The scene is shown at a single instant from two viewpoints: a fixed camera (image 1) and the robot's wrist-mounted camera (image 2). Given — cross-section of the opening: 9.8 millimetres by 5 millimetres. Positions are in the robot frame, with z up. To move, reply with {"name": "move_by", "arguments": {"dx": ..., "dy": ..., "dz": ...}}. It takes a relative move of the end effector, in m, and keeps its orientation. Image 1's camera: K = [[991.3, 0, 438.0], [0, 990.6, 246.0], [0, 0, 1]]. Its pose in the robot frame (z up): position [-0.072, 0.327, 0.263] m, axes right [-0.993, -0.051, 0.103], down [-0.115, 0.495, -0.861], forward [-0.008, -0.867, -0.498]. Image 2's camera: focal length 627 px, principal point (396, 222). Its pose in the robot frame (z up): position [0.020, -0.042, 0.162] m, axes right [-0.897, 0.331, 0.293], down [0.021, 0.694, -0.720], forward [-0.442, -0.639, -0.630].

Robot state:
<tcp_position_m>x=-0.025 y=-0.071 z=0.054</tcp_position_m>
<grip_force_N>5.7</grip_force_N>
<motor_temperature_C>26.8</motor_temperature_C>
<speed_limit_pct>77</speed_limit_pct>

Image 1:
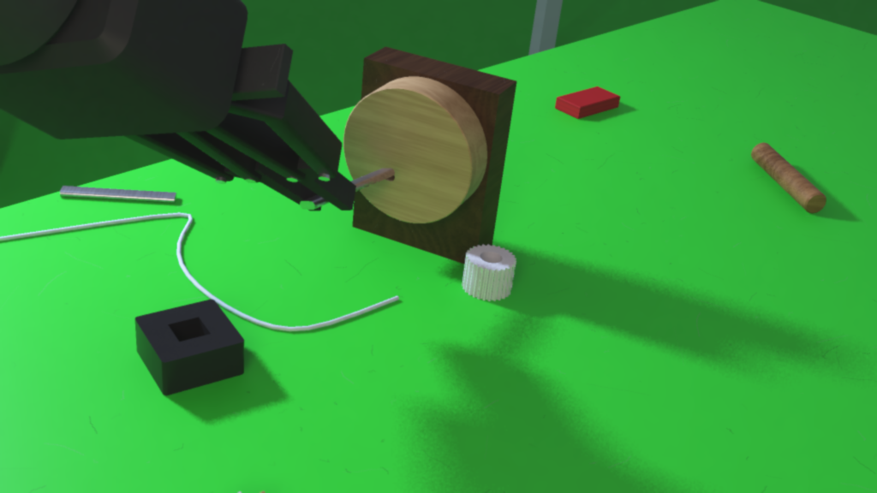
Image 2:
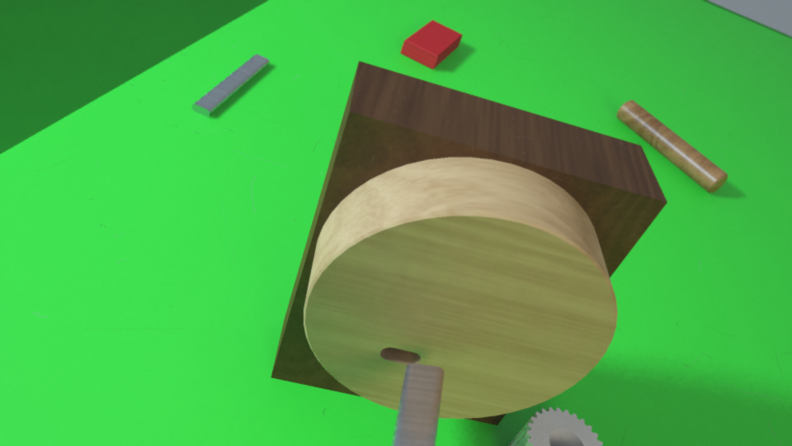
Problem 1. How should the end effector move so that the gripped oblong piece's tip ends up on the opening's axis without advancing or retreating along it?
{"name": "move_by", "arguments": {"dx": 0.004, "dy": -0.002, "dz": -0.006}}
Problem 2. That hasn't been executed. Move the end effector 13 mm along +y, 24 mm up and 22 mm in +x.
{"name": "move_by", "arguments": {"dx": 0.022, "dy": 0.013, "dz": 0.024}}
